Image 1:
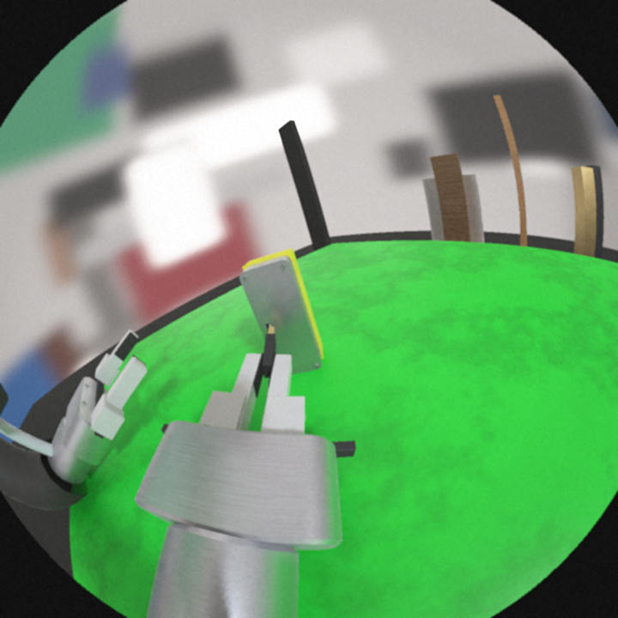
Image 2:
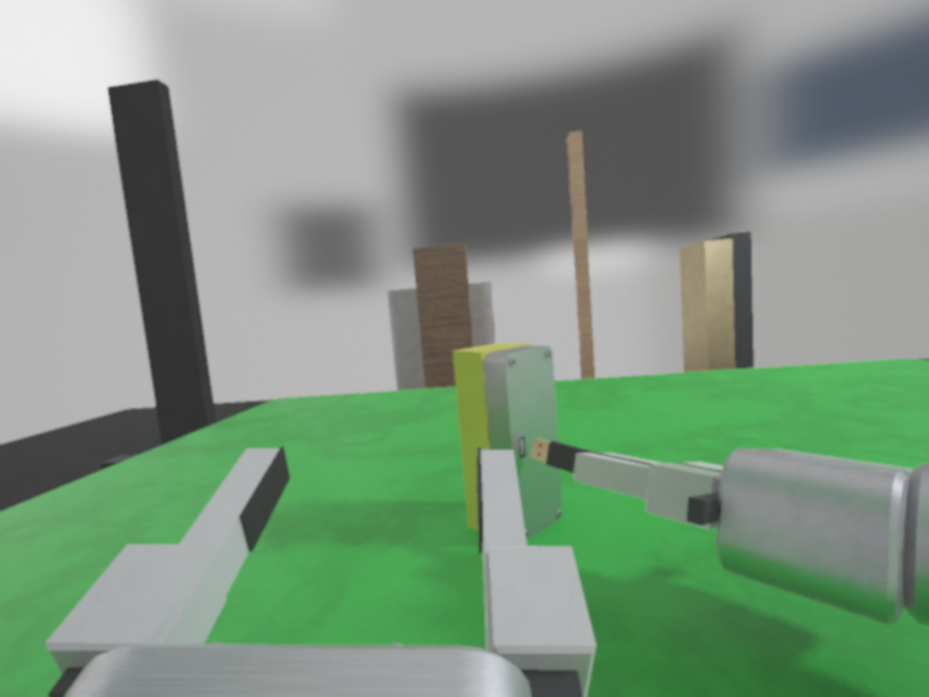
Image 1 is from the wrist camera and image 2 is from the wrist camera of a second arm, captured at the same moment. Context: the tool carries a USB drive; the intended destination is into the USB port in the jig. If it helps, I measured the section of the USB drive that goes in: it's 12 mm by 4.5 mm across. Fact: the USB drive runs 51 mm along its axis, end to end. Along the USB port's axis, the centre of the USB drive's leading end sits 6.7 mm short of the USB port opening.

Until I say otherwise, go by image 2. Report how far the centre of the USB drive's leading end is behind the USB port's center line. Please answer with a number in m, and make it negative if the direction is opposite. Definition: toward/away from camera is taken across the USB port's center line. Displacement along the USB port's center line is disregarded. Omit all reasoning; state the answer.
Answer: +0.003
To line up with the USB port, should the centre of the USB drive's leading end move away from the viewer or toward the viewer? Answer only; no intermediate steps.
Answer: toward
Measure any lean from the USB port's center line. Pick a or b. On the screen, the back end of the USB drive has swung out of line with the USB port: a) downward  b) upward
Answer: a
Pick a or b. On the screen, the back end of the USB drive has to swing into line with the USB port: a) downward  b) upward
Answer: b
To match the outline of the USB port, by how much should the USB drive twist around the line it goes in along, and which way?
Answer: Anticlockwise, 16°.
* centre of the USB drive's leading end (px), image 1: (272,331)
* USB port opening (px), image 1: (270,329)
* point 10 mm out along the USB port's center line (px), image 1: (268,334)
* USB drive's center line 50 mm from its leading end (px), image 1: (268,370)
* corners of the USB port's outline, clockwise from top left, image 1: (265,324), (270,322), (275,334), (270,335)
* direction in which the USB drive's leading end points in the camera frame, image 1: [-0.08, -0.49, 0.87]
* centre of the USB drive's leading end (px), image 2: (533,447)
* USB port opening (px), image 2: (522,447)
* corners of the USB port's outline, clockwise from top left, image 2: (518,438), (524,436), (525,456), (520,458)
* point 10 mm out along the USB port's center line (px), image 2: (535,450)
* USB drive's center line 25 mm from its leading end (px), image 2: (570,458)
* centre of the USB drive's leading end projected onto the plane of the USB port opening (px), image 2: (525,446)
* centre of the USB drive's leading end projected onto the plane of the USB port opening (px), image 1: (273,328)
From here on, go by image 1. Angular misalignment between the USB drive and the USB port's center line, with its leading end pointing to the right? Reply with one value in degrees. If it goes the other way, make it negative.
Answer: -6
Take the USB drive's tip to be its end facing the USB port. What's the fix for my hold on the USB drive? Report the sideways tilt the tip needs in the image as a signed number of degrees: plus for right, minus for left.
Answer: 6°
